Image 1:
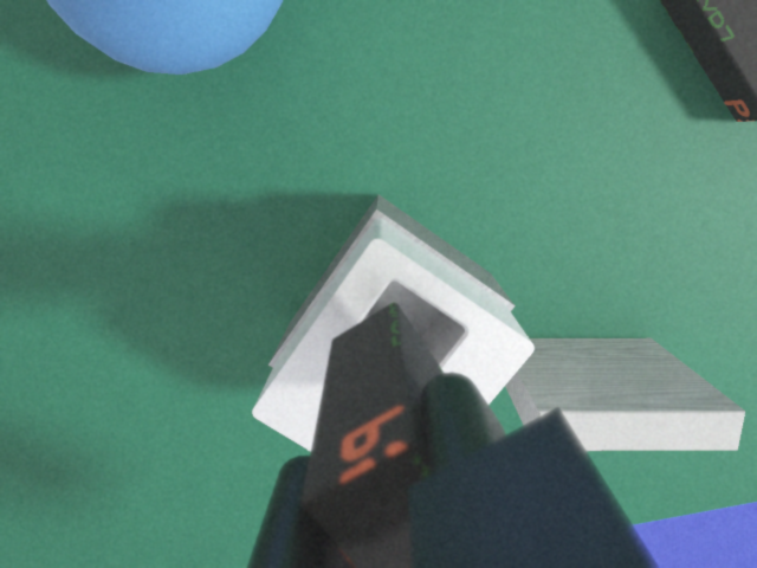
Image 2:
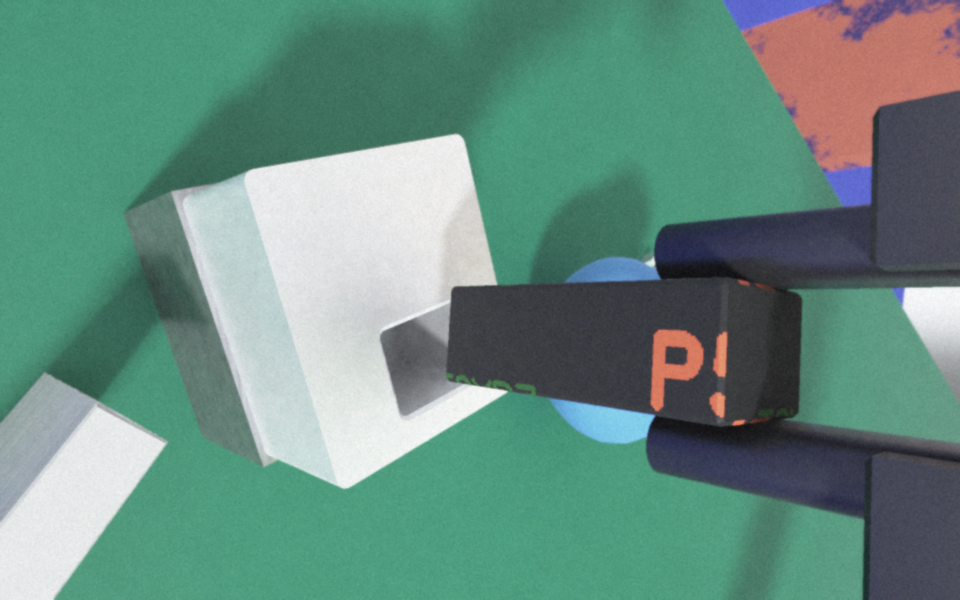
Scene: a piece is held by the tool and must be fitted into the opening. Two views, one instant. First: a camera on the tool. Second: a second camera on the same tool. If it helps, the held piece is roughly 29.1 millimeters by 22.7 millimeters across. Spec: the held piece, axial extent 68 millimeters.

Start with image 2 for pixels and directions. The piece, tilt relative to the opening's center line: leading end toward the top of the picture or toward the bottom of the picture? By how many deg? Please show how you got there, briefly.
Leading end at (492, 336)
50 mm back along its center line: (669, 347)
If it were straight, that would be at (674, 346)
The difference has a component of 1.0 px toward the bottom of the picture
At about 5.29 px/mm, that's 1.0 / 5.29 = 0.2 mm
Its back end leans asin(0.2 / 50) = 0° that way
Final answer: 0°
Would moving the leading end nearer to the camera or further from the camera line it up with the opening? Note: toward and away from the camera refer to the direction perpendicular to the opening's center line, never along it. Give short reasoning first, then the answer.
Image 2: leading end at (492, 336), opening at (436, 355)
Image 1: leading end at (389, 358), opening at (409, 333)
Let g be the gap along the axis, d the offset away from image 2's camera, and s the offset downward in image 2
s ≈ -6.2 mm
In image 2 it looks 13.4 mm out along the axis: 0.63 g + 0.78 d + 0.02 s = 13.4
In image 1 it looks 6.6 mm out along the axis: 0.37 g - 0.85 d - 0.38 s = 6.6
Solving: g = 18.0 mm, d = 2.8 mm
Final answer: Nearer
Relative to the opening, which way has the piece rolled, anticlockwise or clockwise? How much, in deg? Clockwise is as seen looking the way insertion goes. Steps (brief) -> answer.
Across its leading end, its midline runs from (490, 378) to (494, 294)
Matched to the opening, that would run from (502, 375) to (482, 295)
So it's rolled about 22° clockwise
Final answer: Clockwise, 22°
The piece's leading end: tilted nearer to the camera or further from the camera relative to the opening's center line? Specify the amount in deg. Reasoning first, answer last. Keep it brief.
If it were straight, the piece would be seen about 44° from end-on
It's seen about 42° from end-on
Its back end leans 44 - 42 = 2° nearer to the camera, so its leading end points further from the camera
Final answer: Further, 2°
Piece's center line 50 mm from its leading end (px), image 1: (396, 465)
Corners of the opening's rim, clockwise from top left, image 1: (392, 279), (468, 330), (425, 384), (351, 336)
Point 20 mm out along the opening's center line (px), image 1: (412, 358)
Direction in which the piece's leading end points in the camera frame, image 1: [-0.01, -0.30, 0.95]
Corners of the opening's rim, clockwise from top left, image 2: (380, 333), (466, 296), (485, 374), (404, 419)
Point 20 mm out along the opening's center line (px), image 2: (487, 360)
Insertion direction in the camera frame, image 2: [-0.68, 0.00, 0.73]
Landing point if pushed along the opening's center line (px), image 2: (446, 333)
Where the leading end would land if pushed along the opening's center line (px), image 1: (389, 335)
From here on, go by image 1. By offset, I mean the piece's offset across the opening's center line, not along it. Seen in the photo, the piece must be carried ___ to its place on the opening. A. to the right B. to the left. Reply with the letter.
A
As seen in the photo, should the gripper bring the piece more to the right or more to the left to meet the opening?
It should bring it more to the right.
